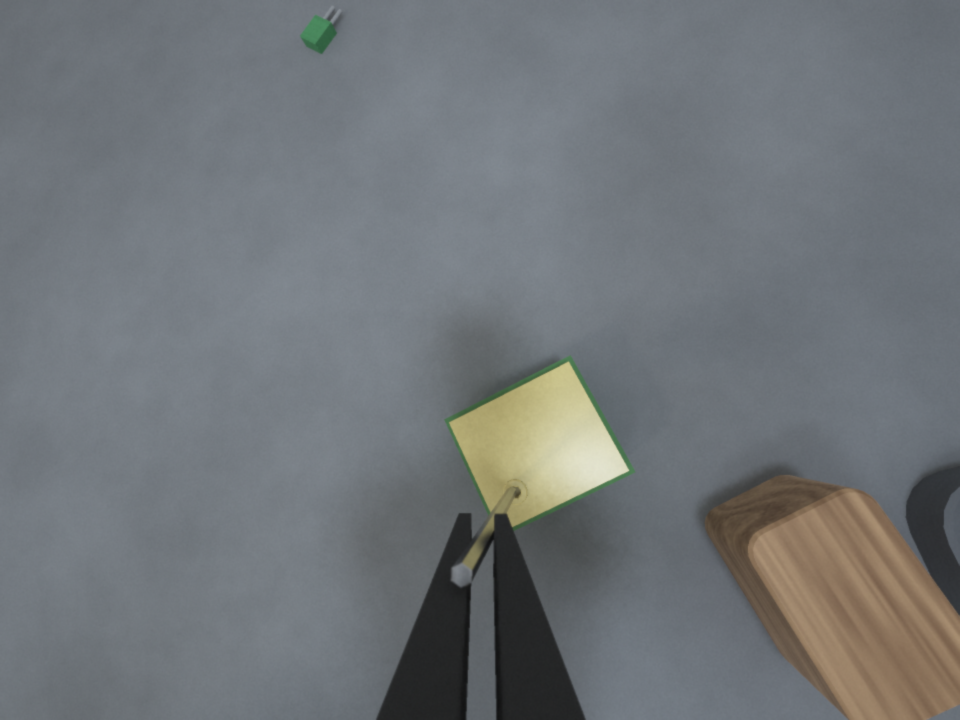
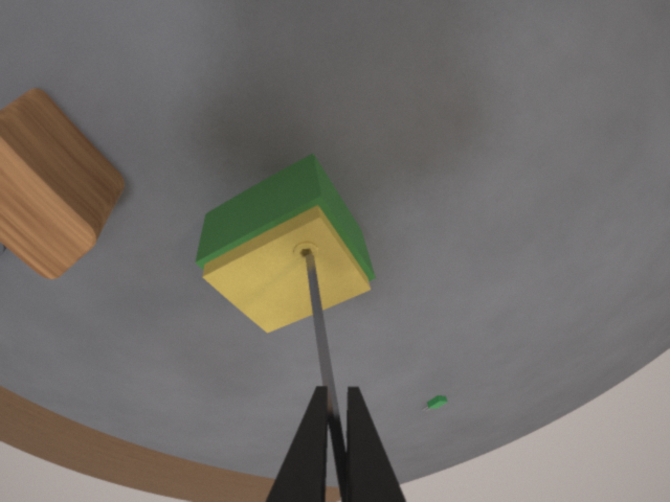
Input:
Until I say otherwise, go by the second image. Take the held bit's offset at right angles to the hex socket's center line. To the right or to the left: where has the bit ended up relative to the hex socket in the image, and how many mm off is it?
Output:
To the right, 0.9 mm
